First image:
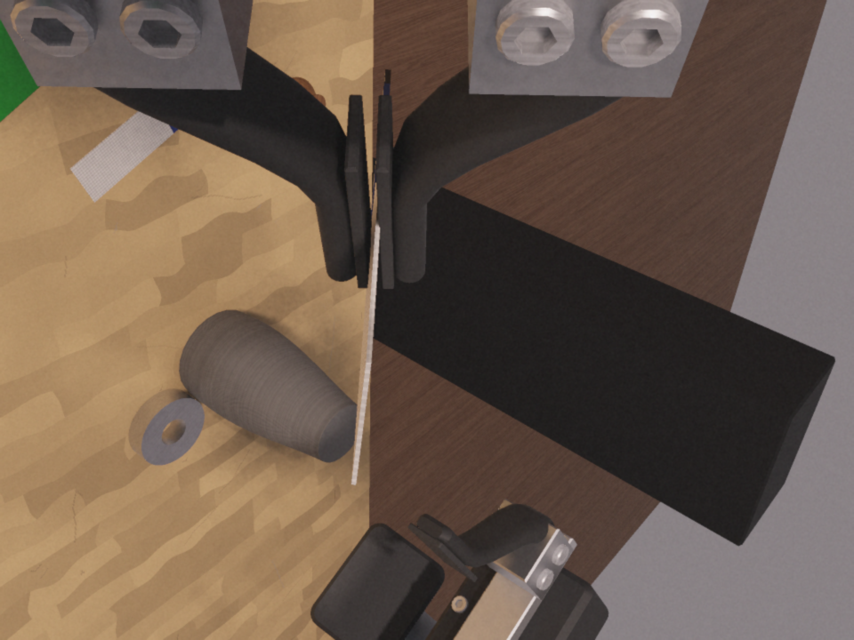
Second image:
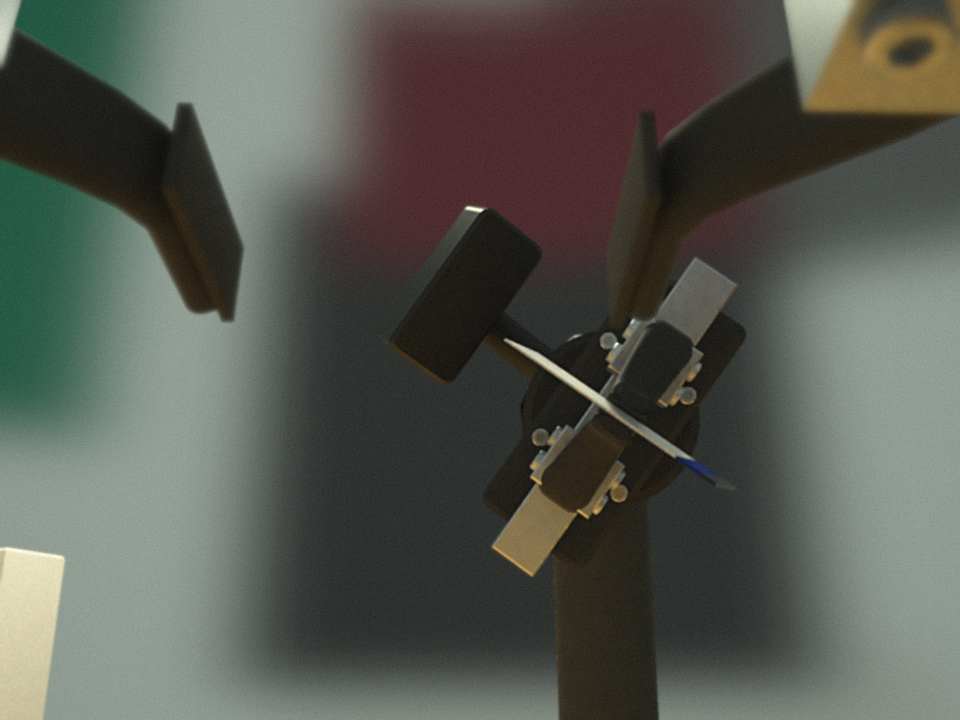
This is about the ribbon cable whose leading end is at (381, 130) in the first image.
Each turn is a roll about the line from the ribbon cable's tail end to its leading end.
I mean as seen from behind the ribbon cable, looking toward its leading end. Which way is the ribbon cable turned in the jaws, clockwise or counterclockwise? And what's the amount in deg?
clockwise, 6°

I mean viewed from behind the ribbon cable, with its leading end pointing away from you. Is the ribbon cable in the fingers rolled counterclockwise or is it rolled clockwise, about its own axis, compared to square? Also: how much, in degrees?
clockwise, 6°

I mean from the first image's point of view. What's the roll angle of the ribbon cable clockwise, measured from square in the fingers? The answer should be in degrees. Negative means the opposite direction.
6

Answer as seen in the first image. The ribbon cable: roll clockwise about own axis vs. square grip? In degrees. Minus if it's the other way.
6
